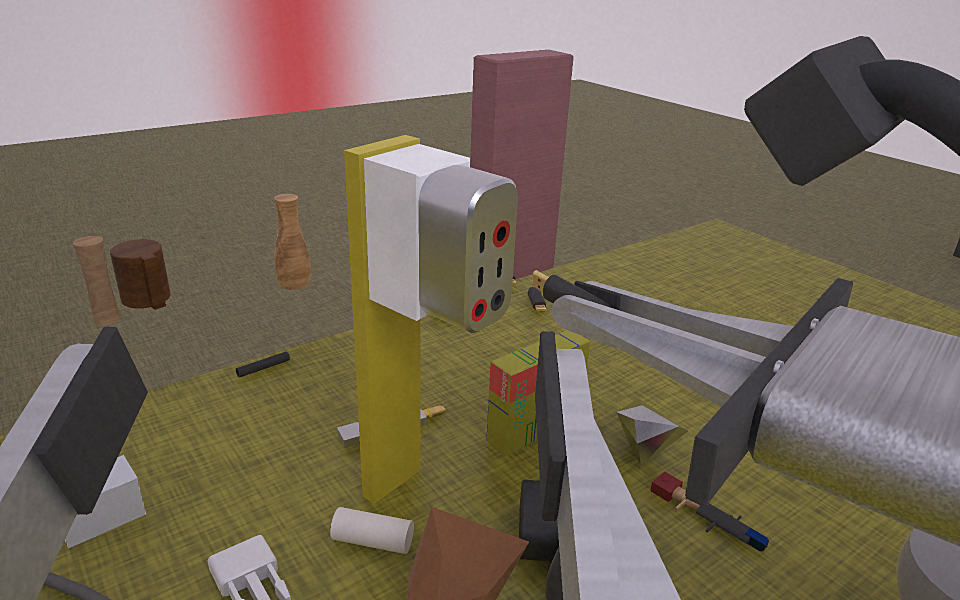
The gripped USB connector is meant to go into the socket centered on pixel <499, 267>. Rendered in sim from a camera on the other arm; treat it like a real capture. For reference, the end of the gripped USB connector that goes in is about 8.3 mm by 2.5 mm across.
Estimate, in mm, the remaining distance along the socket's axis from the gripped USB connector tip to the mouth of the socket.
21.0 mm
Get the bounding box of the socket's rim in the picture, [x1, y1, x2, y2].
[496, 257, 502, 277]
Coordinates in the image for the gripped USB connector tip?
(534, 278)
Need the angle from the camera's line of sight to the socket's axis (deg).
57.3°
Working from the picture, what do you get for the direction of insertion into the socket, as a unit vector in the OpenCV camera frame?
[-0.77, -0.32, 0.55]
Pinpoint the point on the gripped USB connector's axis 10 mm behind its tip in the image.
(555, 289)
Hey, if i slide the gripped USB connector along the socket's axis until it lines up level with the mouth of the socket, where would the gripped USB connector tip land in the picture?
(491, 262)
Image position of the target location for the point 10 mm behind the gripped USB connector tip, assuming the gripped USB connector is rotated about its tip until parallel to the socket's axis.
(555, 286)
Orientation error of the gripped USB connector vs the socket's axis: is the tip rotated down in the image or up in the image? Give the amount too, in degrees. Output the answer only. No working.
Up, 7.8°
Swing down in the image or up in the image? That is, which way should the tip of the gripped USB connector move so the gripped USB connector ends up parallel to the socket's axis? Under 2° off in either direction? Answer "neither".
Down
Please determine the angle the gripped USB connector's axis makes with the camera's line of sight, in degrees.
66.0°
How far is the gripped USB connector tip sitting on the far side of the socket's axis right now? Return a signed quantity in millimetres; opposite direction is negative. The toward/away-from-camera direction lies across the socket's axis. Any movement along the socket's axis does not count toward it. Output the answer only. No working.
-6.8
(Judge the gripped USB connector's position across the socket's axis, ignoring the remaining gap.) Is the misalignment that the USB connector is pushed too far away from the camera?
No
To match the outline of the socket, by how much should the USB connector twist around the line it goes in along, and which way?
Clockwise, 18.4°.
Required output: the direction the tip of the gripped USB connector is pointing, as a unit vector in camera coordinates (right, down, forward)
[-0.76, -0.46, 0.45]
